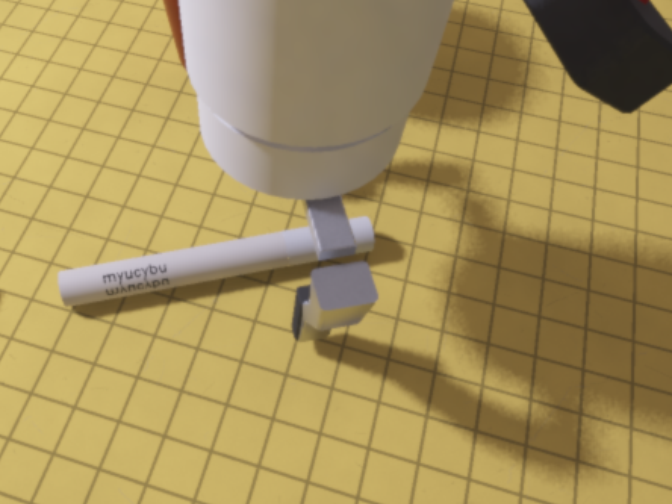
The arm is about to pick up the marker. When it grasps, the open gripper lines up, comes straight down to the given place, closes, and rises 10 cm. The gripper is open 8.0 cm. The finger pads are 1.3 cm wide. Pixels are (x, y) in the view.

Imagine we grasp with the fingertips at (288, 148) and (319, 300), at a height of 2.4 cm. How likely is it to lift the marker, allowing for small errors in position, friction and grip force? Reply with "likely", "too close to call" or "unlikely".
unlikely
